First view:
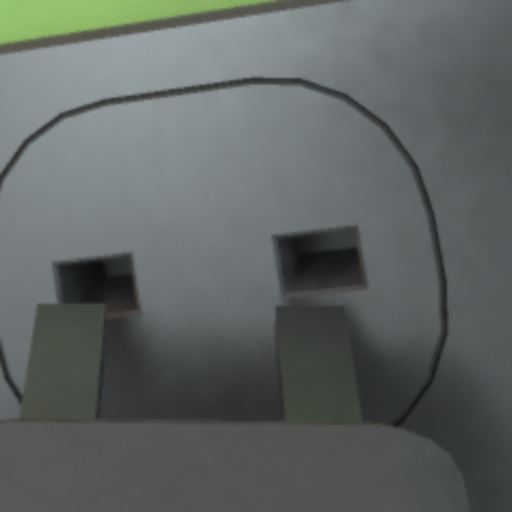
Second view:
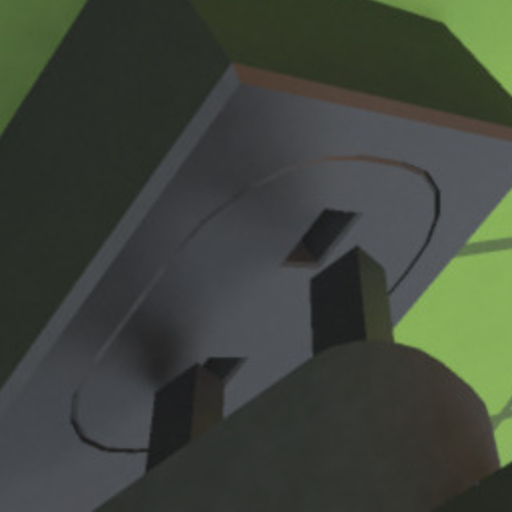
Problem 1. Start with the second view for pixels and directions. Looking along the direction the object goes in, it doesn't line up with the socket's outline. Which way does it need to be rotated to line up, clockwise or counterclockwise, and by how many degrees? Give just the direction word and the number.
counterclockwise 12

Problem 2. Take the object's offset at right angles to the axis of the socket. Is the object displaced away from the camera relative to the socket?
No

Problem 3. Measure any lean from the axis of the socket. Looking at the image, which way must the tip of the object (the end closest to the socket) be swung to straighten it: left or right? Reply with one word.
left

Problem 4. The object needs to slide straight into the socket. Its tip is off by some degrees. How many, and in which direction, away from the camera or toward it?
23 degrees, away from the camera.

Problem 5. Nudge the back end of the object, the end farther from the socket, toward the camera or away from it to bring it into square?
Away from it
